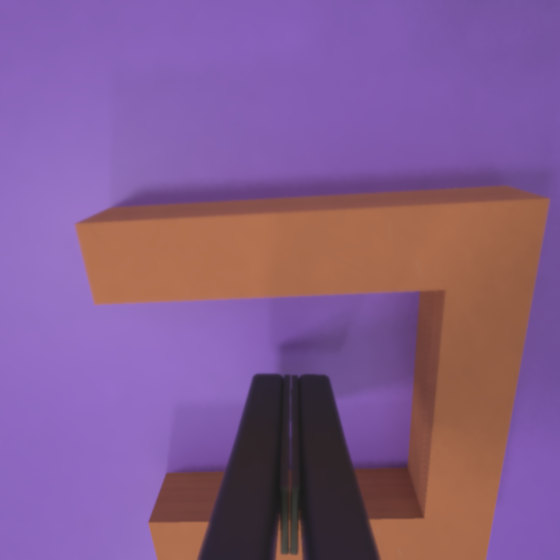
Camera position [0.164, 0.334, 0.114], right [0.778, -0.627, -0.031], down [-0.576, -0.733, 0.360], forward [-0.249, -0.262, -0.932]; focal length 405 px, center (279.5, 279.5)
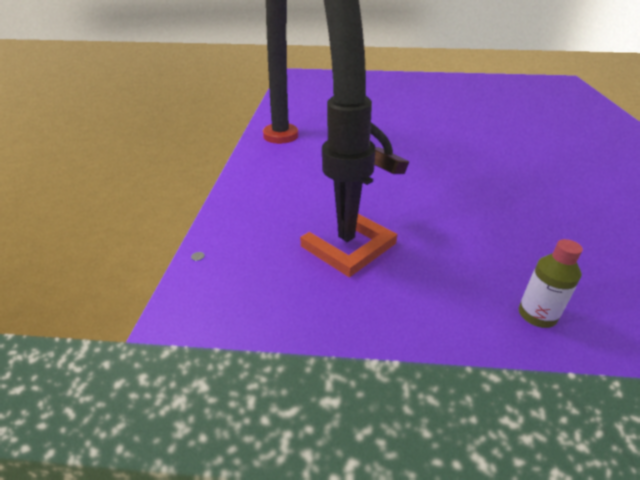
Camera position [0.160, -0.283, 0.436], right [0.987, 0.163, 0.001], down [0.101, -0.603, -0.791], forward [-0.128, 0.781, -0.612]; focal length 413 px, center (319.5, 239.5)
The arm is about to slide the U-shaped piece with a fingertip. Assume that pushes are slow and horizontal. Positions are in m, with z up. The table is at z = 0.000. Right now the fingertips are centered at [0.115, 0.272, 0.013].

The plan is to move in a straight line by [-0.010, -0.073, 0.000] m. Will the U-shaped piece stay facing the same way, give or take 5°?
No.
